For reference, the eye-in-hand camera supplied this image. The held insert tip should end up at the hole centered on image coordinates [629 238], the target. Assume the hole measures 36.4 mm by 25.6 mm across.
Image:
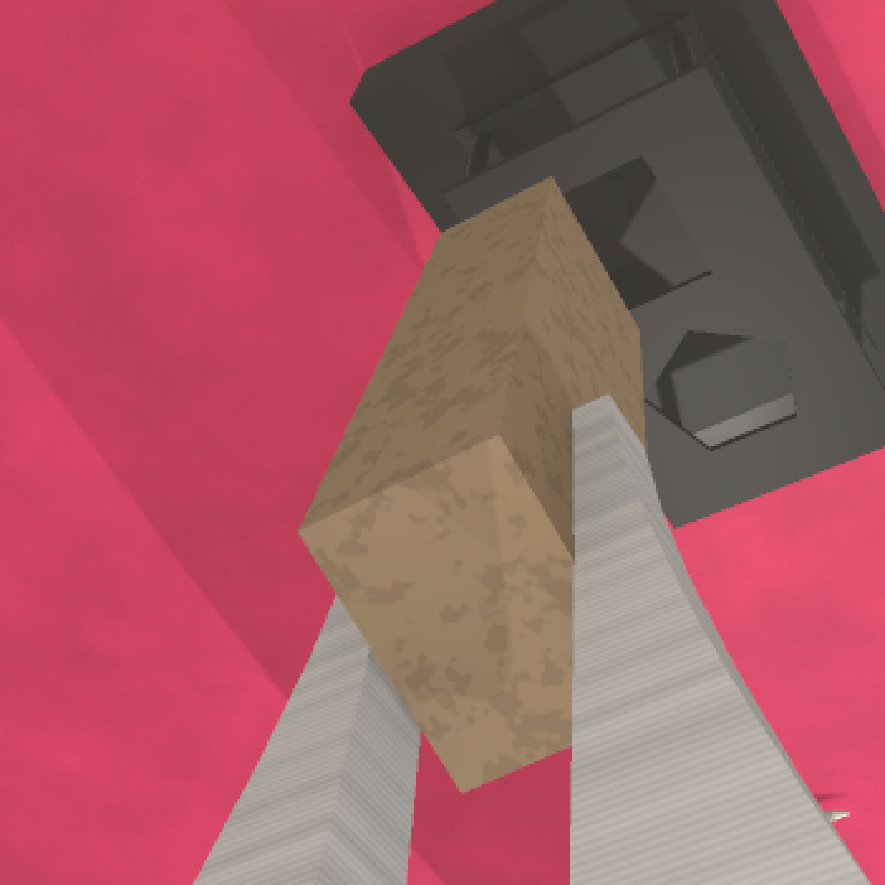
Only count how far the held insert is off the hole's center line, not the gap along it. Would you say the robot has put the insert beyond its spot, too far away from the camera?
No
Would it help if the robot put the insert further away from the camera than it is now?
Yes
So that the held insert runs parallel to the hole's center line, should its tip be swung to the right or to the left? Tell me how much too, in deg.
Left, 2.0°
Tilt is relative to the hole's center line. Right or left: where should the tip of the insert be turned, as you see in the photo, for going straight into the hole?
left
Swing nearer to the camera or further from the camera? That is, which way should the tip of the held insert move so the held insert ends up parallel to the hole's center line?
Nearer
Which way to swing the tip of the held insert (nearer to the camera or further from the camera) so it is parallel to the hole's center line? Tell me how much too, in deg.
Nearer, 13.2°
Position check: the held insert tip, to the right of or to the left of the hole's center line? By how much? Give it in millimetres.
Left, 19.4 mm
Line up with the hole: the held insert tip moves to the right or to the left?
Right
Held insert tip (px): (540, 282)
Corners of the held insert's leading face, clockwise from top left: (440, 233), (551, 175), (640, 330), (529, 385)
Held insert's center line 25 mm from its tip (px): (529, 341)
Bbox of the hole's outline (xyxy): [544, 155, 713, 315]
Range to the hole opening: 24.0 cm
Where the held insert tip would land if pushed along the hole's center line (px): (545, 187)
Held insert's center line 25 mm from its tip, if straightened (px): (535, 370)
